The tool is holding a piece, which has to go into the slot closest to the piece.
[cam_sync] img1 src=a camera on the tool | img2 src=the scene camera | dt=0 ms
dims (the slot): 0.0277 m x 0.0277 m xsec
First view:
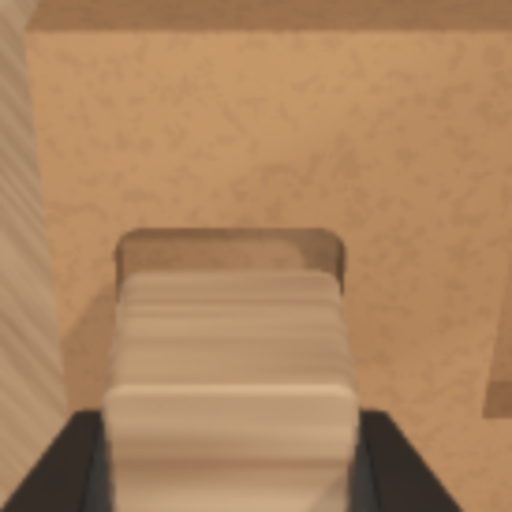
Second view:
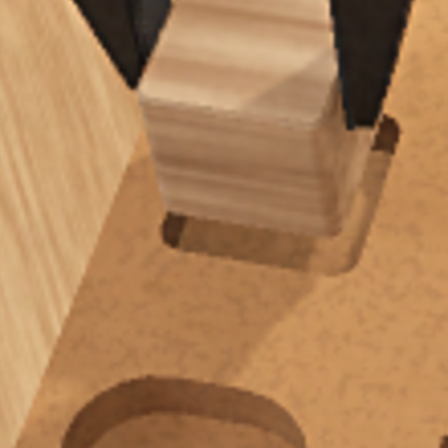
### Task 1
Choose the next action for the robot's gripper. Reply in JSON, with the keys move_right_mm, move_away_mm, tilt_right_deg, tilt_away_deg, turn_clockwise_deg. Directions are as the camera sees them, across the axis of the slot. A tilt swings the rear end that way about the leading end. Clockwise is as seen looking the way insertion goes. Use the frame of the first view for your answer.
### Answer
{"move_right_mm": -0.1, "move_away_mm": -0.5, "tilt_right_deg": 0, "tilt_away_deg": 0, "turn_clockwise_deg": 0}
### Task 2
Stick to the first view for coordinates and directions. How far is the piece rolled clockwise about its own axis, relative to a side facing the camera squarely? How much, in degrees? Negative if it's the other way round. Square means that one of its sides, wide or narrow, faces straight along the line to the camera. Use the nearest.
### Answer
+0.1
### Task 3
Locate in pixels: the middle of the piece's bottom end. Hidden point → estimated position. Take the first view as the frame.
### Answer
[230, 361]
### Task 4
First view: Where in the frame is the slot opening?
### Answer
[230, 329]
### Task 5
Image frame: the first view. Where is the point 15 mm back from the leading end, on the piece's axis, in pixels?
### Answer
[230, 436]
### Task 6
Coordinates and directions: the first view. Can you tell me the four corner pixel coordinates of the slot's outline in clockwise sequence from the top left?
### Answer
[112, 227], [348, 227], [333, 418], [126, 418]
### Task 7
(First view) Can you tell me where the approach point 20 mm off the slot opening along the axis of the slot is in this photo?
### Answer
[230, 423]
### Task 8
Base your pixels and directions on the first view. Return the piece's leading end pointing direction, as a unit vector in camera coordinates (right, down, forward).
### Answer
[0.00, -0.61, 0.79]
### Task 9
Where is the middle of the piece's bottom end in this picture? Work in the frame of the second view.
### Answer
[275, 153]
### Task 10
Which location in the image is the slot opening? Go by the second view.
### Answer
[281, 180]
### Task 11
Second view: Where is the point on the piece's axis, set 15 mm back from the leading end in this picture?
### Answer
[262, 83]
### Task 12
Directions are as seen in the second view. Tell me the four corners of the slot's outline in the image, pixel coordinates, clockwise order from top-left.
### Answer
[214, 87], [406, 117], [353, 280], [153, 246]
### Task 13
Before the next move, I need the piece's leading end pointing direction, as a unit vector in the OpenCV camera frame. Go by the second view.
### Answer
[0.08, 0.67, 0.74]
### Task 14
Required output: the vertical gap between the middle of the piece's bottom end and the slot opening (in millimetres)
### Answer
7
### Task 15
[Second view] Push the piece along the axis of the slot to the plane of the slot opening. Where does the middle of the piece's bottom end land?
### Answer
[281, 183]
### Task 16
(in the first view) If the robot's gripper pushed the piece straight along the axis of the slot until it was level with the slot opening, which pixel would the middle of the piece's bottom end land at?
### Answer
[230, 333]
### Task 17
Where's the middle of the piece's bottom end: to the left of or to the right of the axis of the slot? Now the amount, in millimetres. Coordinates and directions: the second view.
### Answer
0 mm
